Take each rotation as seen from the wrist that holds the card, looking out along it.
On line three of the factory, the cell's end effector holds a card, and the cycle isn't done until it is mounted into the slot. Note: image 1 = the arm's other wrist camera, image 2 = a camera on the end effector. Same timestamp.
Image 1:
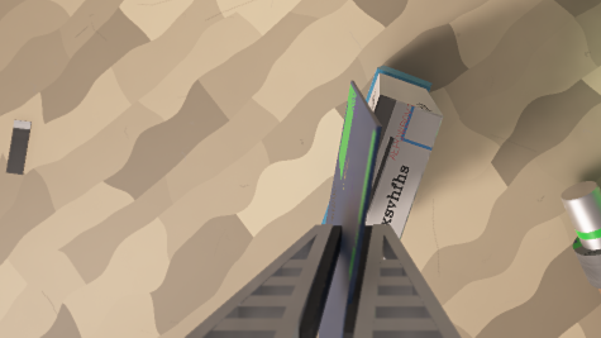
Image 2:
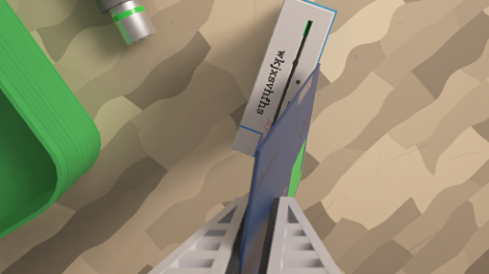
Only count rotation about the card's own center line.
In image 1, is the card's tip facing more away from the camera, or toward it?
away

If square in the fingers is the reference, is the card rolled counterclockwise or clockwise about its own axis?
clockwise
